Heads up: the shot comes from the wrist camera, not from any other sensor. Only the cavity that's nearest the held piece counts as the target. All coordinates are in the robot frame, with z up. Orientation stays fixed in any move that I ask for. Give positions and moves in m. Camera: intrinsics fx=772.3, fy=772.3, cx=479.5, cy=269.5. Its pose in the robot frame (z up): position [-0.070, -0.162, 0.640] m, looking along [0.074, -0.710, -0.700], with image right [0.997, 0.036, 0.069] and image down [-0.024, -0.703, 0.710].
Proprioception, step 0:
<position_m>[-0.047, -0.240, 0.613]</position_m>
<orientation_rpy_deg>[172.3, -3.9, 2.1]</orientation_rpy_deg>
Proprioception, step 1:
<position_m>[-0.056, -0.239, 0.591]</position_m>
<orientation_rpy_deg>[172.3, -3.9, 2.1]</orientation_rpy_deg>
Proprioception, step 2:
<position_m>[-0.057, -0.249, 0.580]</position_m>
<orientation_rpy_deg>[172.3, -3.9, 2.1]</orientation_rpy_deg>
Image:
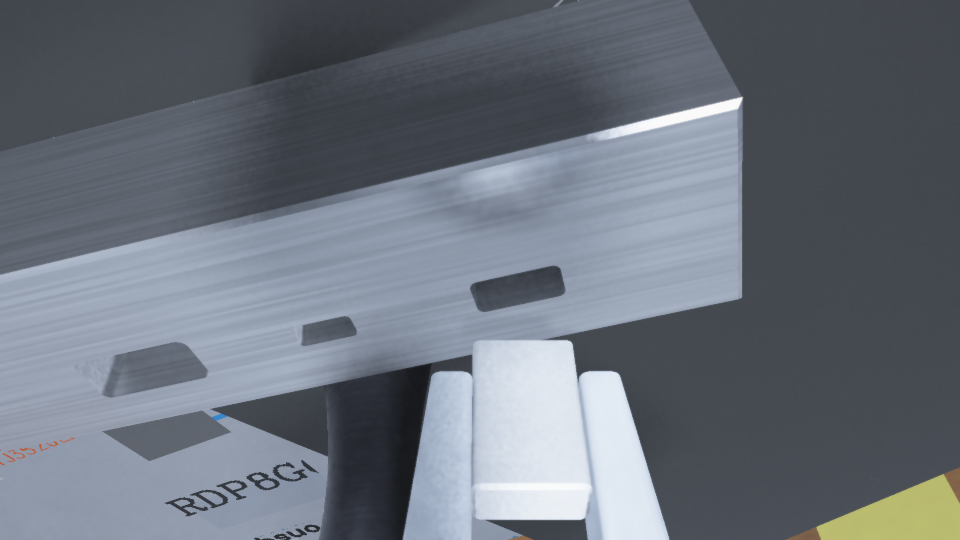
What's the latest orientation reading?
[172.3, -3.9, 2.1]
